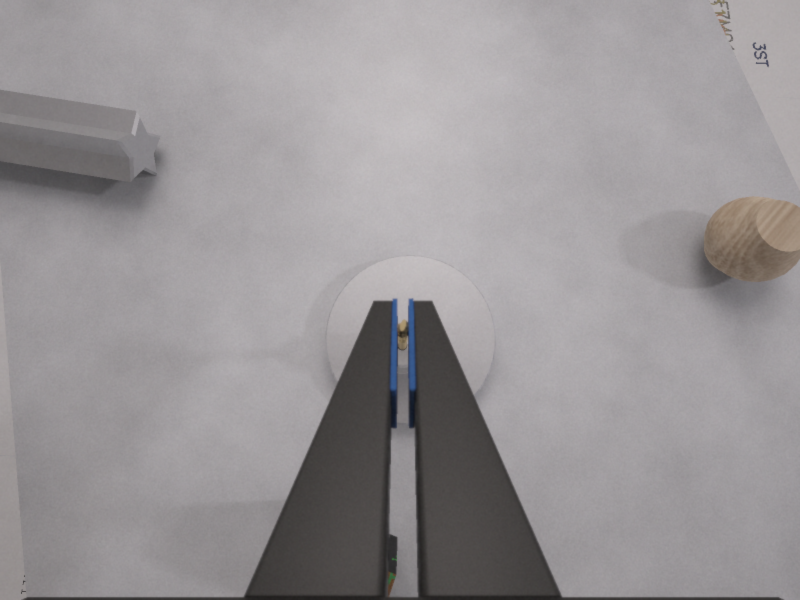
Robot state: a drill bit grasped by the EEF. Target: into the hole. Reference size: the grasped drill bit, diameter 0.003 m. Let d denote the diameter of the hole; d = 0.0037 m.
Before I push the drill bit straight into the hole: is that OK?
Yes. It's lined up and straight, so slide it straight in.
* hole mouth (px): (402, 345)
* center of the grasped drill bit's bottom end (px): (402, 345)
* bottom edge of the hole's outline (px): (402, 350)
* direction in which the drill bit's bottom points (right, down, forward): [0.00, 0.19, 0.98]
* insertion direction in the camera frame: [0.00, 0.20, 0.98]
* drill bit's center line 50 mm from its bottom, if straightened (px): (402, 324)
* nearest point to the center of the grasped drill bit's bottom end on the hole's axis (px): (402, 345)
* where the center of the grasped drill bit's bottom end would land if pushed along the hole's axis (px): (402, 345)
